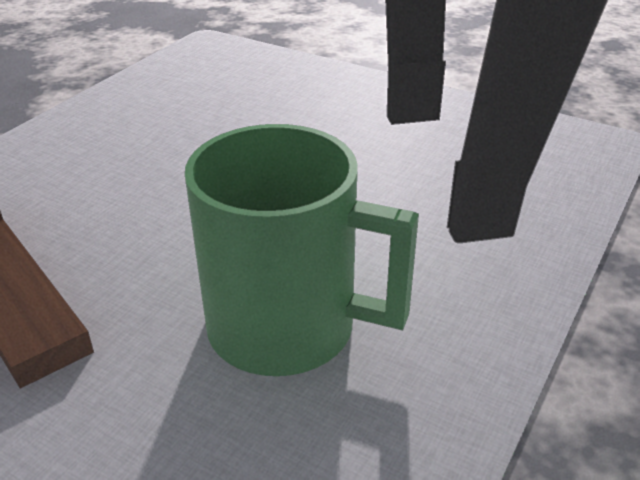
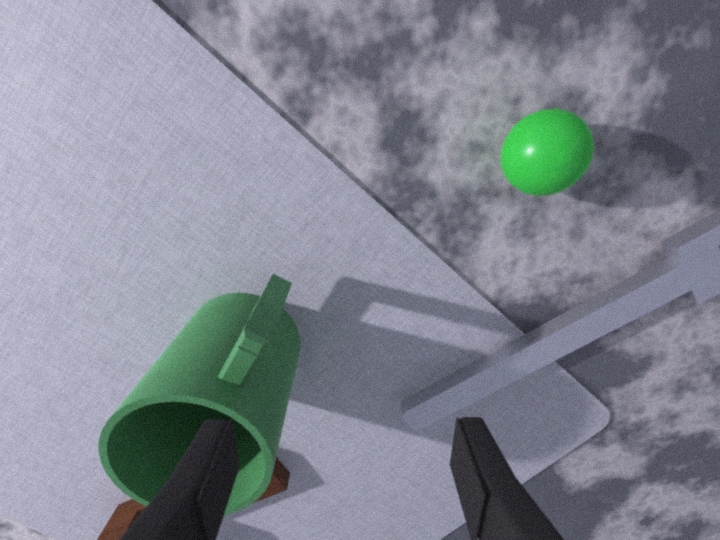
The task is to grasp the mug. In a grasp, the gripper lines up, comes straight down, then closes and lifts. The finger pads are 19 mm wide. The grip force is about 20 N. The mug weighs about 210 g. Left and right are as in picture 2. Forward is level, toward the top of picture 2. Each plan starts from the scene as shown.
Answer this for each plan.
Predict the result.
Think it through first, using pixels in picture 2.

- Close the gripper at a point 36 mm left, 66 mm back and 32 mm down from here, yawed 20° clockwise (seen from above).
Open fingertips: (194, 477) and (335, 509)
Their height above the table: 96 mm
Way in: clear.
Between the pads: nothing. They close 4 mm short of it.
Answer: The fingers miss it, and close on air.

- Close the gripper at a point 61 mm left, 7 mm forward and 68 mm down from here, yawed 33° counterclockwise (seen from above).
Open fingertips: (165, 344) and (271, 277)
Their height above the table: 60 mm
Way in: a finger hits the mug at (136, 401).
Answer: A finger hits the mug on the way in.

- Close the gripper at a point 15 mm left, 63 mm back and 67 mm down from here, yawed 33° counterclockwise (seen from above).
Open fingertips: (272, 451) and (371, 400)
Their height above the table: 61 mm
Way in: a finger hits the mug at (252, 502).
Answer: A finger hits the mug on the way in.
